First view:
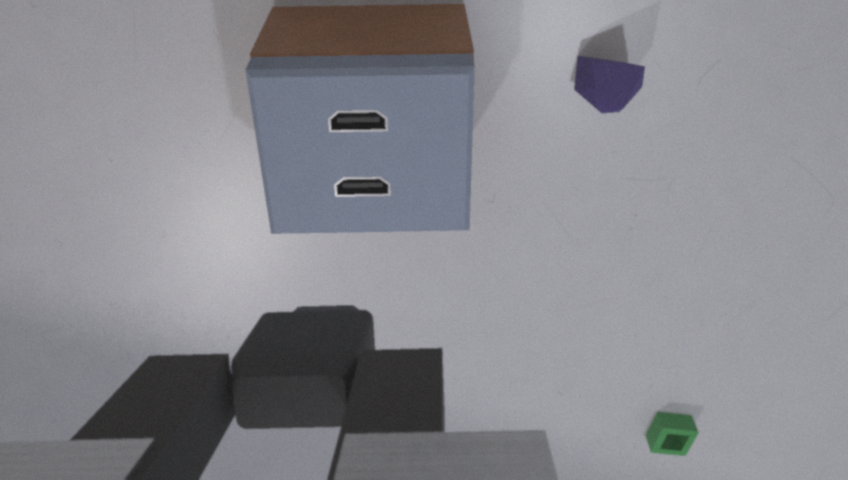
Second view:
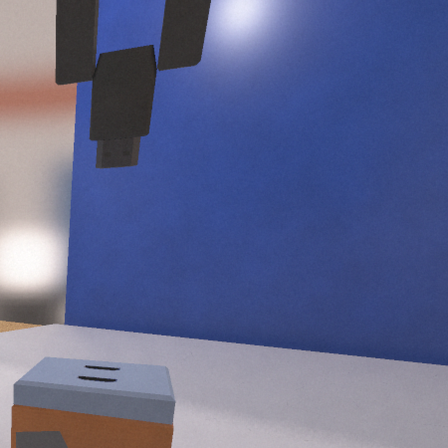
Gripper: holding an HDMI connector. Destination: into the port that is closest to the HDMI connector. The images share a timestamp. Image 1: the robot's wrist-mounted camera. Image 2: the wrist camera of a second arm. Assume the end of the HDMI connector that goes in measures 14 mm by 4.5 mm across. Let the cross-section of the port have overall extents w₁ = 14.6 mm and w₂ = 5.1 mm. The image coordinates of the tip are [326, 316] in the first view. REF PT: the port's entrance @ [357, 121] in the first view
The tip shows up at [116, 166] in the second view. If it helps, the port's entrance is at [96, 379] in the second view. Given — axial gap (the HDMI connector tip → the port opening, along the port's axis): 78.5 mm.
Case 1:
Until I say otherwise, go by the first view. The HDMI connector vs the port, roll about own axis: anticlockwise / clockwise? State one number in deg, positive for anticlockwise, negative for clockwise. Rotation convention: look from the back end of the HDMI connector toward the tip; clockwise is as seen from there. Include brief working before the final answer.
Across its tip, its midline runs from [287, 318] to [365, 315]
Matched to the port, that would run from [287, 316] to [365, 317]
So it's rolled about 2° anticlockwise
Answer: 2

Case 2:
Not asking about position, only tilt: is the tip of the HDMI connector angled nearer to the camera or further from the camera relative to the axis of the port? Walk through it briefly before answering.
If it were straight, the HDMI connector would be seen about 42° from end-on
It's seen about 23° from end-on
Its back end leans 42 - 23 = 19° nearer to the camera, so its tip points further from the camera
Answer: further
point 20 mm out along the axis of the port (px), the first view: [353, 157]
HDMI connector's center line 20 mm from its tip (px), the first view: [306, 364]
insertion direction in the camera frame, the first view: [-0.02, -0.57, 0.82]
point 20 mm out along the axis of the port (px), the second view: [100, 330]
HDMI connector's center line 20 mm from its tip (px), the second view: [122, 98]
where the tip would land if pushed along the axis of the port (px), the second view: [99, 379]
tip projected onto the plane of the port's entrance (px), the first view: [353, 121]

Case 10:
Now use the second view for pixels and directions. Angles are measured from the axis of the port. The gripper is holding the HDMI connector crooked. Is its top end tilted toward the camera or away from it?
toward

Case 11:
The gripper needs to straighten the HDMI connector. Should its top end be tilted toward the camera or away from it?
away
